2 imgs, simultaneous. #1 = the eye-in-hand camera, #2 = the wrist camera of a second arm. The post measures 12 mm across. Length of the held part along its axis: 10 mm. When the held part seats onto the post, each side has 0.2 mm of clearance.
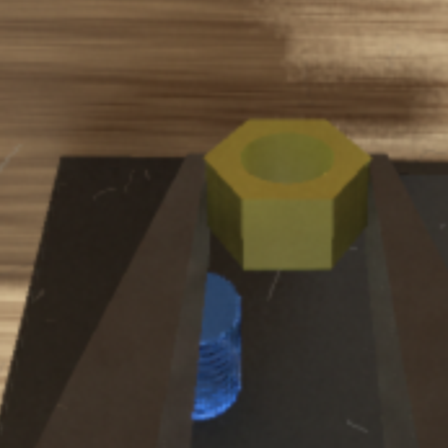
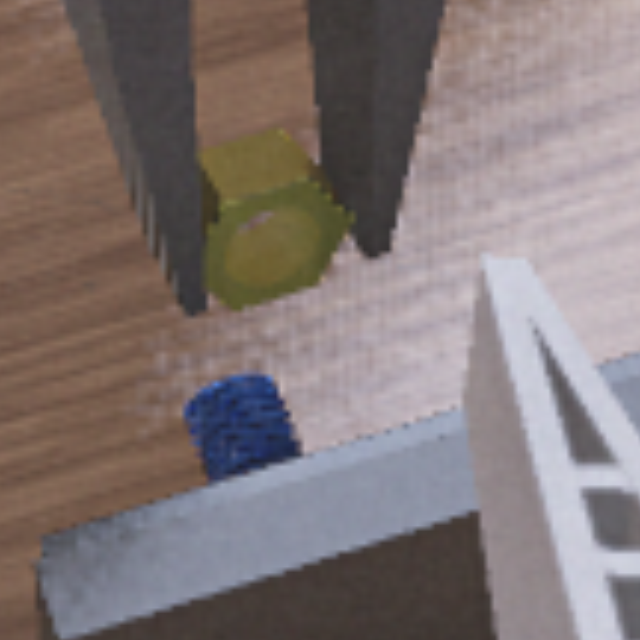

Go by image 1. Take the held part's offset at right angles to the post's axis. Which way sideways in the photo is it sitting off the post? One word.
right
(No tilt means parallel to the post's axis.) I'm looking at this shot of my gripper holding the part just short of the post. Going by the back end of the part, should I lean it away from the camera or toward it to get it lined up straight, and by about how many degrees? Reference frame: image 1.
Toward the camera, 17°
